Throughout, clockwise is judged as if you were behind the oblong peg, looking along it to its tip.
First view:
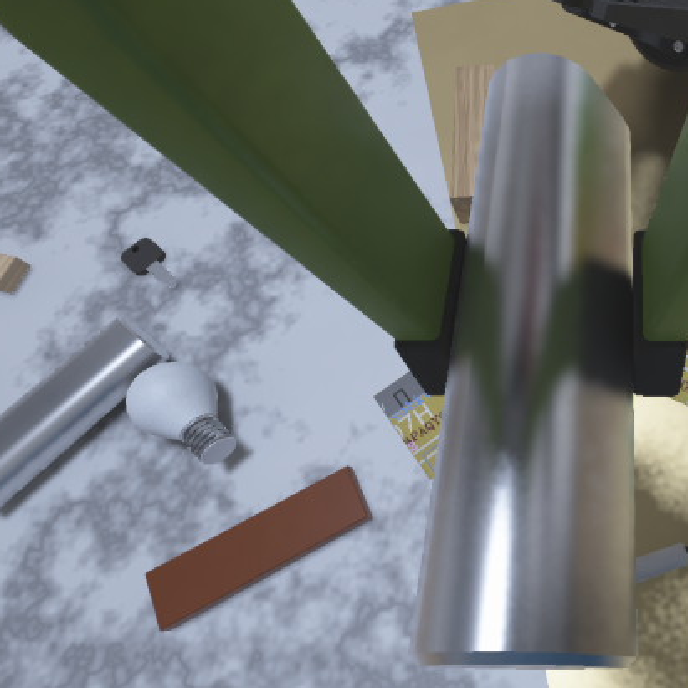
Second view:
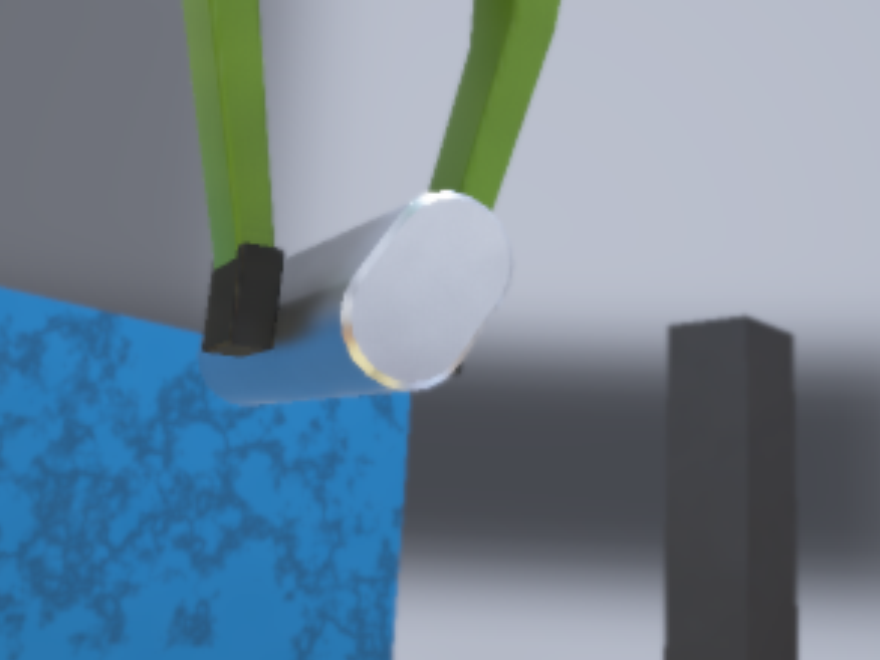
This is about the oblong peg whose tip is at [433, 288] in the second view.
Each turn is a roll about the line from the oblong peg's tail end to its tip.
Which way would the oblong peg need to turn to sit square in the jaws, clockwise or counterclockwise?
Clockwise
